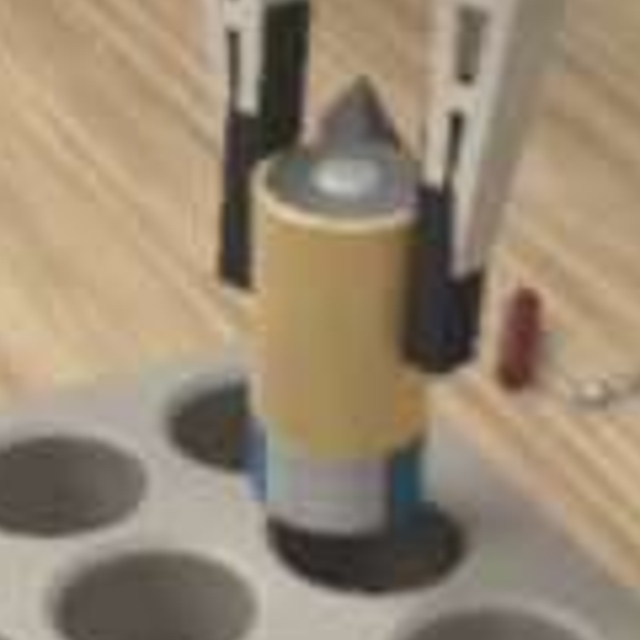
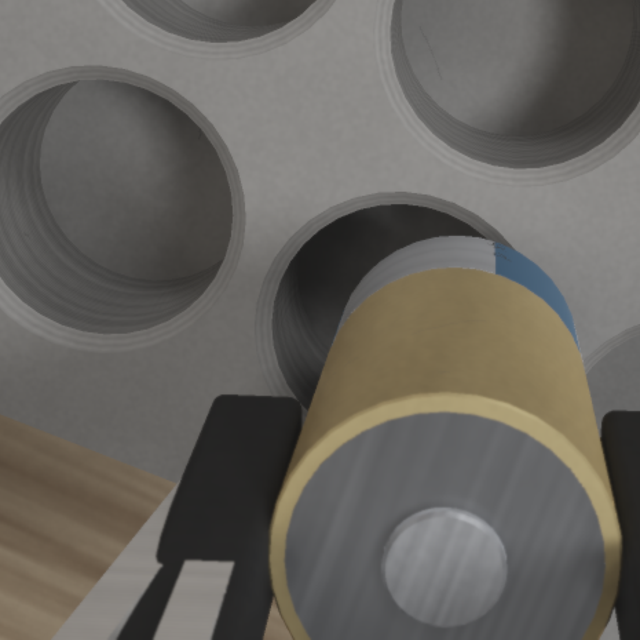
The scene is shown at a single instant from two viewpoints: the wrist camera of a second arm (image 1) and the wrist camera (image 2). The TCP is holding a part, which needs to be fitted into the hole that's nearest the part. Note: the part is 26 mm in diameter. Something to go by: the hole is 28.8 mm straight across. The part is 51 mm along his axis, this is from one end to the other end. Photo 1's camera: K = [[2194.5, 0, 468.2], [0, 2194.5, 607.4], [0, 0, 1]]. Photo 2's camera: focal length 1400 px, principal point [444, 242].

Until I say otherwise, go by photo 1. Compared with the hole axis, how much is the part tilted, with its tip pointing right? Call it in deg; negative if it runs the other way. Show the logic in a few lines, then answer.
Tip at [338, 485]
50 mm back along its center line: [348, 181]
If it were straight, that would be at [344, 181]
The difference has a component of 3.9 px right
At about 7.35 px/mm, that's 3.9 / 7.35 = 0.5 mm
Its rear end leans asin(0.5 / 50) = 1° that way, so its tip points left
Answer: -1

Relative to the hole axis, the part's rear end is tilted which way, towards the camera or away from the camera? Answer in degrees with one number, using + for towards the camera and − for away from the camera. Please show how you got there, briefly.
Tip at [338, 485]
50 mm back along its center line: [348, 181]
If it were straight, that would be at [344, 181]
The difference has a component of 0.0 px away from the camera
At about 3.31 px/mm, that's 0.0 / 3.31 = 0.0 mm
Its rear end leans asin(0.0 / 50) = 0° that way
Answer: 0

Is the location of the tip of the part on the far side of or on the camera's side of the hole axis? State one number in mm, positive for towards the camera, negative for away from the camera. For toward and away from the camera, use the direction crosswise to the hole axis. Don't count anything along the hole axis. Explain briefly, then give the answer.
Photo 1: tip at [338, 485], hole at [370, 532]
Photo 2: tip at [457, 352], hole at [398, 333]
Let g be the gap along the axis, d the offset away from photo 1's camera, and s the offset to the right in photo 1
s ≈ -5.0 mm
In photo 1 it looks 6.9 mm out along the axis: 0.82 g + 0.58 d + 0.01 s = 6.9
In photo 2 it looks 6.6 mm across the axis (right is positive): 0.73 d - 0.69 s = 6.6
Solving: g = 5.4 mm, d = 4.3 mm
Answer: -4.3
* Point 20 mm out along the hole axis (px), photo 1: [374, 419]
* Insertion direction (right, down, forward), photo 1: [-0.05, 0.80, 0.60]
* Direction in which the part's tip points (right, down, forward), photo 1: [-0.06, 0.79, 0.60]
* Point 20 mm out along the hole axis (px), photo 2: [388, 392]
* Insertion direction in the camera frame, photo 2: [0.02, -0.22, 0.97]
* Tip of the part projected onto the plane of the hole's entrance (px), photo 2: [457, 337]
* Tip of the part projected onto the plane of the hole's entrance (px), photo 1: [338, 514]
